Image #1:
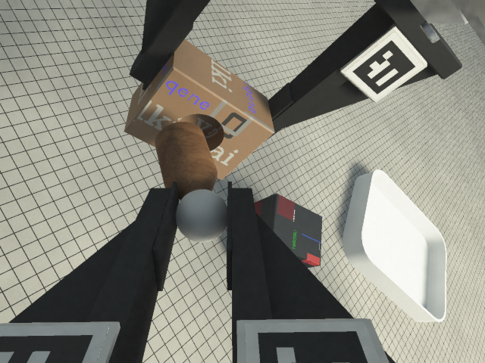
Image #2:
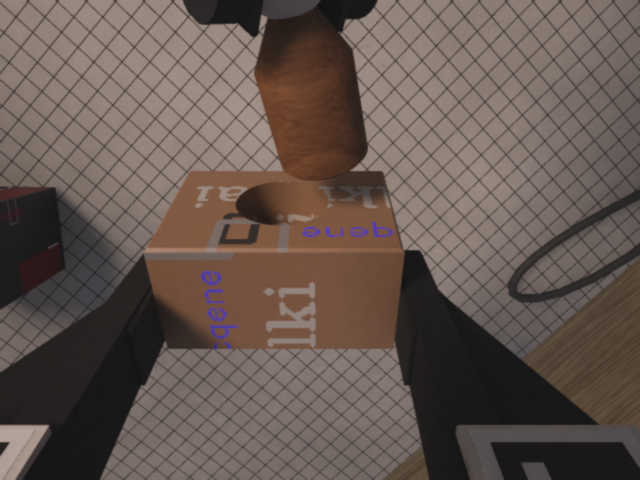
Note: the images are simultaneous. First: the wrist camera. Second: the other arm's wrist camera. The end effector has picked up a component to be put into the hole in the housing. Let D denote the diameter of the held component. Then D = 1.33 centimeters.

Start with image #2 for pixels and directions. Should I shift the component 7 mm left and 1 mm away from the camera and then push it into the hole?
No. Swing the component's back end 12° right and 7° away from the camera, pivoting on its leading end. Then make that move, and push it straight in.
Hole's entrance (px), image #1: [198, 134]
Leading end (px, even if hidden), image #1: [179, 140]
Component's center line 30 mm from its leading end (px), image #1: [206, 229]
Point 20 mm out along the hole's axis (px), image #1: [198, 184]
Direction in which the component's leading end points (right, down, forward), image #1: [-0.31, -0.73, 0.61]
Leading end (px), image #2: [324, 157]
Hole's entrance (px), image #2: [282, 201]
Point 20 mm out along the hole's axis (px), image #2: [275, 73]
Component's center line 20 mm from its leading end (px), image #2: [293, 18]
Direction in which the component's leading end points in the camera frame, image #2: [0.20, 0.75, 0.63]
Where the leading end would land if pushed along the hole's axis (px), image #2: [324, 203]
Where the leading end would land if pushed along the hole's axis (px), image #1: [180, 122]
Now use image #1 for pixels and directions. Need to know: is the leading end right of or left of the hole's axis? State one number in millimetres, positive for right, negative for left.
-5
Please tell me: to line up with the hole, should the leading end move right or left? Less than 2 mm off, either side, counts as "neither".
Right
